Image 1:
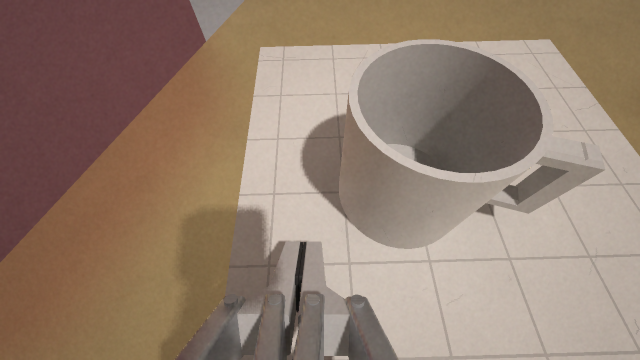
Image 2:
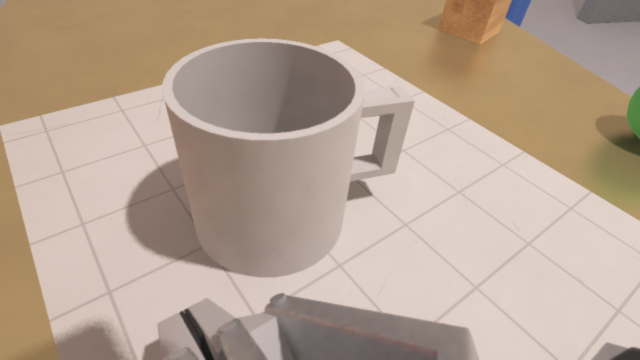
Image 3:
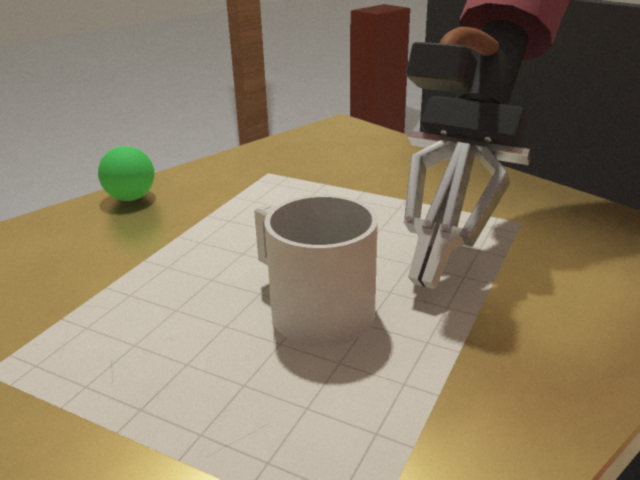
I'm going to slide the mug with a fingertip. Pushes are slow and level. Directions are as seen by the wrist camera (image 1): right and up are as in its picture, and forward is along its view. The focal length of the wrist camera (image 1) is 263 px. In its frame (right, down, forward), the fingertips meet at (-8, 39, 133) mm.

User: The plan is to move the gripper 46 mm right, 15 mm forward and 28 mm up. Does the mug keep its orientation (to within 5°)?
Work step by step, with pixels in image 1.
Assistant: The push goes from (303, 257) to (387, 199).
In image 1, it goes mostly right.
The center of mass is at (423, 164). Projected to the push's height, it's at (414, 180).
The push's line passes through the center of mass.
Pushing right, through the center of mass, slides it with almost no turn.
Answer: Yes.

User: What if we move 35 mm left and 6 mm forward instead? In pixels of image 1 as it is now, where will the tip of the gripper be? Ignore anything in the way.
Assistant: (239, 253)
